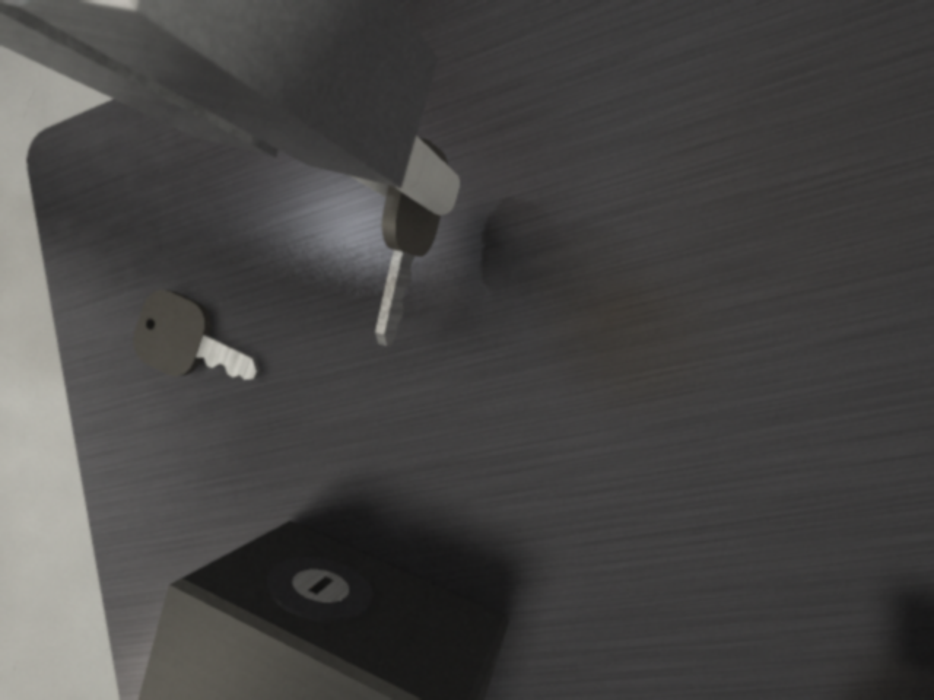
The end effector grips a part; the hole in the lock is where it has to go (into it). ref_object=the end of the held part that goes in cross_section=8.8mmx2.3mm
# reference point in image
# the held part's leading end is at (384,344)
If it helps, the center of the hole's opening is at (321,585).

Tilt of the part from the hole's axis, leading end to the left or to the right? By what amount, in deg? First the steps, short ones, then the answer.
Leading end at (384,344)
30 mm back along its center line: (411,224)
If it were straight, that would be at (418,226)
The difference has a component of 7.0 px to the left
At about 4.17 px/mm, that's 7.0 / 4.17 = 1.7 mm
Its tail end leans asin(1.7 / 30) = 3° that way, so its leading end points to the right
Final answer: 3° right

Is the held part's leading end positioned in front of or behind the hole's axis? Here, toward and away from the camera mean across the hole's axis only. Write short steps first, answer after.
Leading end at (384,344), hole at (321,585)
Gap along the axis ≈ 65.8 mm
Pushed straight in, it lands at (314,591)
Its miss has a component of 7.1 px toward the viewer
Scale that way ≈ 2.15 px/mm
Offset = 7.1 / 2.15 = 3.3 mm
Final answer: in front

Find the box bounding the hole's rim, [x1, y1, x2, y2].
[307, 576, 334, 595]

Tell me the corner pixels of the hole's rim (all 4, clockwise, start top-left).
(307,590), (325,576), (334,580), (316,595)

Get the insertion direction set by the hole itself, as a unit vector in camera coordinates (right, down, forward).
[-0.28, 0.96, 0.07]

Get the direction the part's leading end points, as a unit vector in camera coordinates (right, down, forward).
[-0.23, 0.97, 0.10]

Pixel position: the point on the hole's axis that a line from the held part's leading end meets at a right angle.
(390,344)
